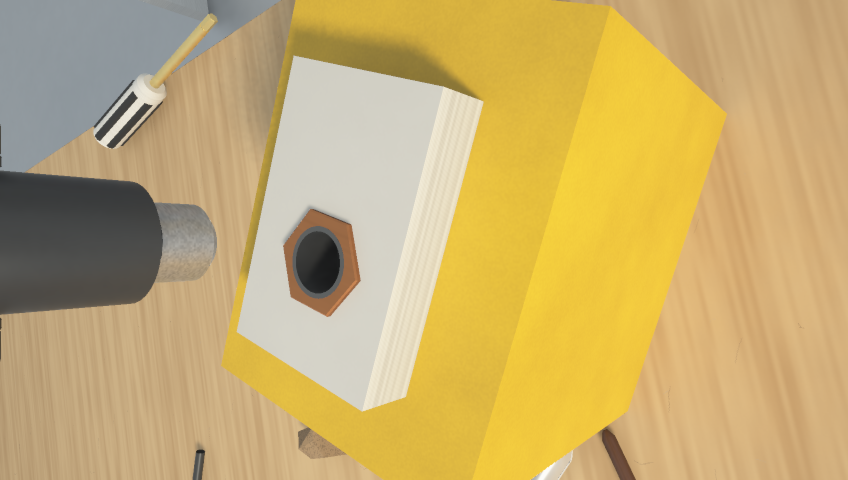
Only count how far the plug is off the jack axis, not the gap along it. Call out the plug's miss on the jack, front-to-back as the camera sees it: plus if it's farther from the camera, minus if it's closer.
-5.0 mm

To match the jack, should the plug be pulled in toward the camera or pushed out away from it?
Pushed out

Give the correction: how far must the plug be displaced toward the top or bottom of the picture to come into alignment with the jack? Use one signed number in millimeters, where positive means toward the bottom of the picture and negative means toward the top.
+4.6 mm
